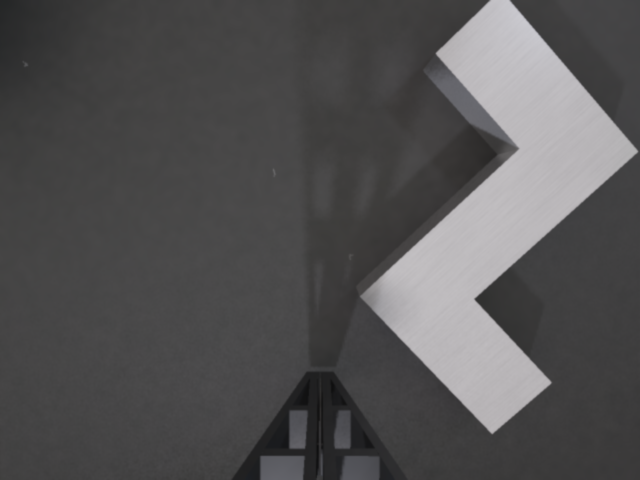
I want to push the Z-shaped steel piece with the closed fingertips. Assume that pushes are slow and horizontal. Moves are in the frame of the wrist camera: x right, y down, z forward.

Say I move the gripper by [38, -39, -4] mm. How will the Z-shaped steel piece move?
It slides along with almost no turn.

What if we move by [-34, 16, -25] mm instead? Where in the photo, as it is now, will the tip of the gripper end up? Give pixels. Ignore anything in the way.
[211, 465]

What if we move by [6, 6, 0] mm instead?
[334, 399]
